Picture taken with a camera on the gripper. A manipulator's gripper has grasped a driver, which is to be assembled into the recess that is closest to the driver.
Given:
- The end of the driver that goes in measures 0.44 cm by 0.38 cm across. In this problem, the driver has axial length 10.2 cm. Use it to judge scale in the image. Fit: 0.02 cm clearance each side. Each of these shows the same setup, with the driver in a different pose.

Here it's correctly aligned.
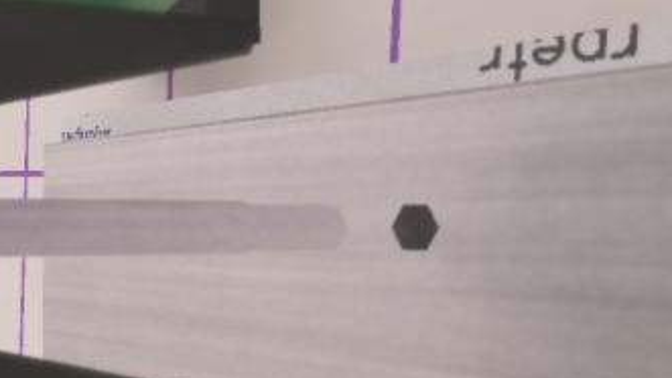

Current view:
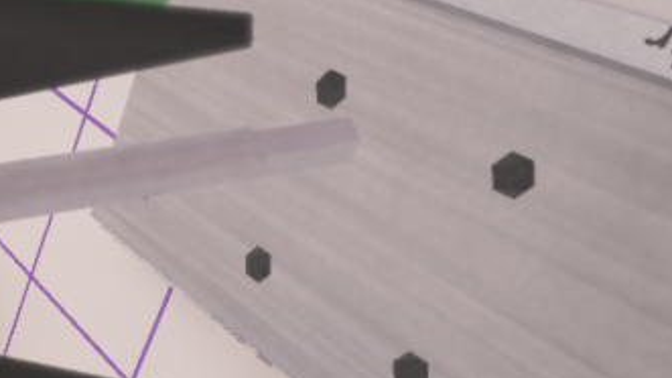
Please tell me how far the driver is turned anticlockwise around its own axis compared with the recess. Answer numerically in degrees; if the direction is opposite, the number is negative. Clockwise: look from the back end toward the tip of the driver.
18
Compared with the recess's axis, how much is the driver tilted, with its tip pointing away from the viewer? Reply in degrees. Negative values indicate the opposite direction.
-2
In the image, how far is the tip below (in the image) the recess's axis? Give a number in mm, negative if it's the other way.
-2.8
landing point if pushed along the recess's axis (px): (558, 147)
